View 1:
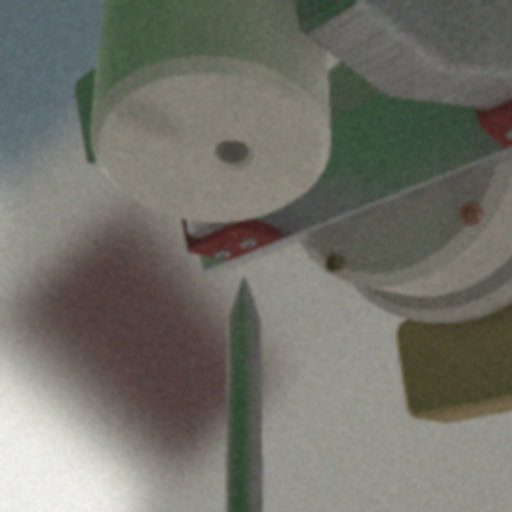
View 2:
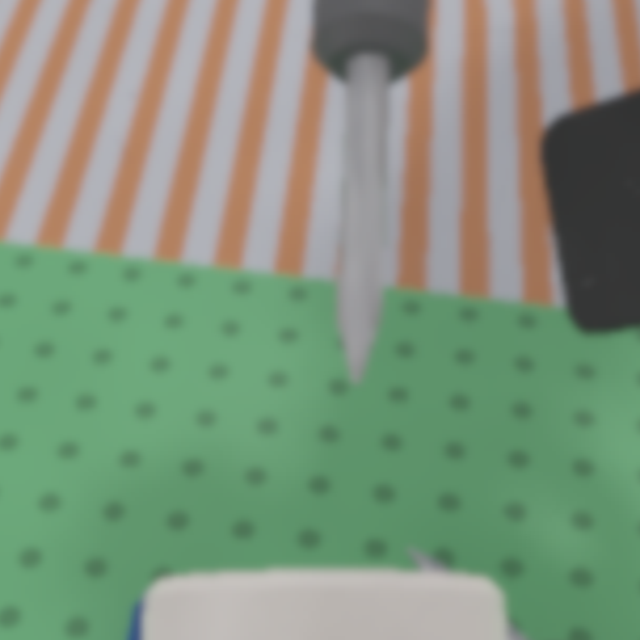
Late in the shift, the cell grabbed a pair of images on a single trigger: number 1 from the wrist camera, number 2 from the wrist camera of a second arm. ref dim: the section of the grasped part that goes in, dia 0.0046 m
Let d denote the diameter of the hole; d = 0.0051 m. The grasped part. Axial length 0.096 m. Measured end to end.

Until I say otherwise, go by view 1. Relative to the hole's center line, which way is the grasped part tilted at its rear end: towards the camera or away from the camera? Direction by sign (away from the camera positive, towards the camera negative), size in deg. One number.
-4
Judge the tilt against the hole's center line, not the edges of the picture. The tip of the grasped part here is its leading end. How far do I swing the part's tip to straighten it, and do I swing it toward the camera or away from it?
4°, toward the camera
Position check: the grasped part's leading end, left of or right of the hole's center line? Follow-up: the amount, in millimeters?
Right, 2.0 mm
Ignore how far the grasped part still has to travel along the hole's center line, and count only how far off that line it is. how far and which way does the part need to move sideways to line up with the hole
2.0 mm left
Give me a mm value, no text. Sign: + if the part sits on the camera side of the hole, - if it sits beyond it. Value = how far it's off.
-1.6
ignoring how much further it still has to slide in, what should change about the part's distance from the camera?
make it closer
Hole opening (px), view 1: (231, 155)
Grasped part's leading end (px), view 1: (244, 279)
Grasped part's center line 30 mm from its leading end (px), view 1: (244, 485)
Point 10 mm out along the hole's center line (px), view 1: (230, 214)
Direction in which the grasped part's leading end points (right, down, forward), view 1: [0.00, -0.93, 0.37]
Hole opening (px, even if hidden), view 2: (352, 582)
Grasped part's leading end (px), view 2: (356, 383)
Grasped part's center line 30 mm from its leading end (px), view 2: (367, 111)
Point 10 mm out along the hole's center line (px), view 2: (351, 482)
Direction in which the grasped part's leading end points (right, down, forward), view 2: [-0.05, 0.97, -0.22]
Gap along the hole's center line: 19.5 mm
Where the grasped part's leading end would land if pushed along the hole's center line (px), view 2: (358, 580)
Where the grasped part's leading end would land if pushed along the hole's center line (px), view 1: (244, 163)
